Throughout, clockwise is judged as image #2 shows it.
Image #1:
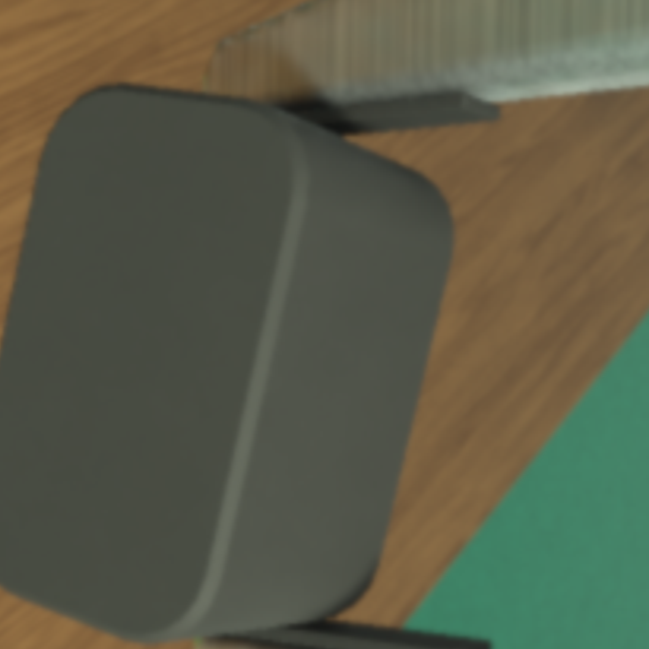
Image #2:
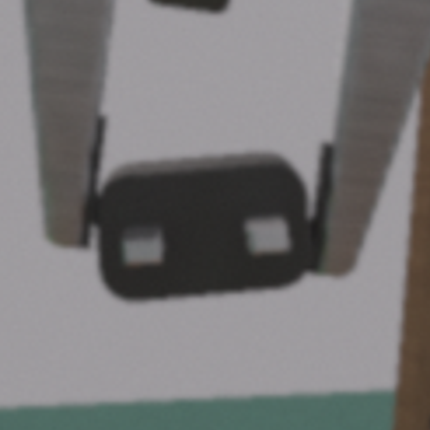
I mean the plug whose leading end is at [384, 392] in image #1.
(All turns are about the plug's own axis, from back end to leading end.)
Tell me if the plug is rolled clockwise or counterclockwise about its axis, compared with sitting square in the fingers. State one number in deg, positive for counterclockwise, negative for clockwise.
12
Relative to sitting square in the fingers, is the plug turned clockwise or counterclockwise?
Counterclockwise
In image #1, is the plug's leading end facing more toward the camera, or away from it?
Away
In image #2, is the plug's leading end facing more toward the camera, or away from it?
Toward
